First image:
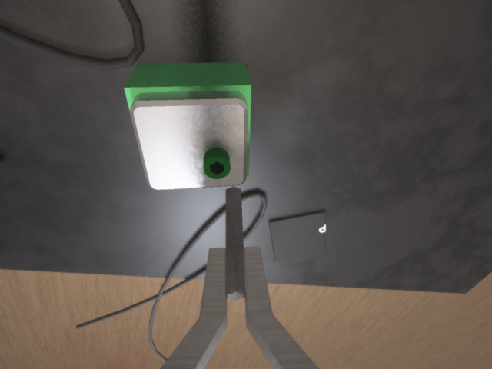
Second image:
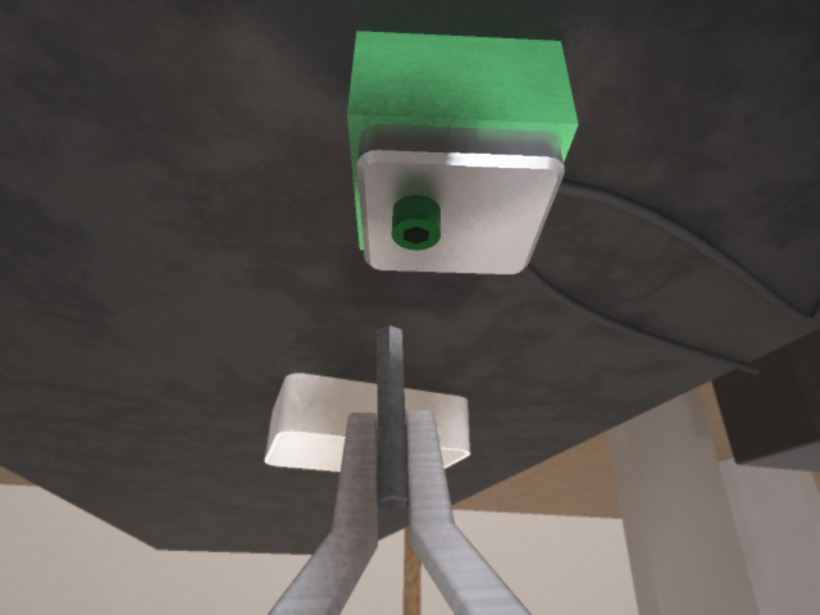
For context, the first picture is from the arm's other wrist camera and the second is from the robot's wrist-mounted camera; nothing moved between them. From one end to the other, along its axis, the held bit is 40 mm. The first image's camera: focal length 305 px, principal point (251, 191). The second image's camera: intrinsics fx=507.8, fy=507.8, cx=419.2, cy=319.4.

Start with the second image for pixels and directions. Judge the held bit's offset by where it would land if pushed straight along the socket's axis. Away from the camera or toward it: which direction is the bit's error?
Away from the camera.
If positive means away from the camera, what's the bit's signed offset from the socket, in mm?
+6 mm
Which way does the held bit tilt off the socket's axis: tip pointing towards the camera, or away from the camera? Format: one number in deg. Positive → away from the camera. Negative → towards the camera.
11
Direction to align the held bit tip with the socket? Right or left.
Right
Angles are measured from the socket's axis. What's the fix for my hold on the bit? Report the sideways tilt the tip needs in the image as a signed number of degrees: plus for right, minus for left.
3°
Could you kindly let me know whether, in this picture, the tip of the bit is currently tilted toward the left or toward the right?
The tip is tilted toward the left.
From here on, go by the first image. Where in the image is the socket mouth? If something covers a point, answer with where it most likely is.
(217, 168)
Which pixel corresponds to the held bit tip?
(233, 191)
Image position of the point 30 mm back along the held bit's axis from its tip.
(235, 265)
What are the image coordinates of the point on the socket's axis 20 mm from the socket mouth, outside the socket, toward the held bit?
(218, 197)
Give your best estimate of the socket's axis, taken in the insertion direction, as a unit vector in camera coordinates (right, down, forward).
[-0.12, -0.64, 0.76]
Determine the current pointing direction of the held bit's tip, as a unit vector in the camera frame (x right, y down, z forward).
[-0.06, -0.77, 0.64]
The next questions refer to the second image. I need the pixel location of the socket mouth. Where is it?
(416, 235)
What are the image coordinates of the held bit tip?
(389, 332)
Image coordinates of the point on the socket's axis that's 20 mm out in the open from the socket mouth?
(415, 305)
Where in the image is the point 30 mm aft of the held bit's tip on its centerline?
(392, 454)
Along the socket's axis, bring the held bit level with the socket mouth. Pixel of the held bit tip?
(392, 249)
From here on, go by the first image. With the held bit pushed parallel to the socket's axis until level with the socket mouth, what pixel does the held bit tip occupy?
(229, 156)
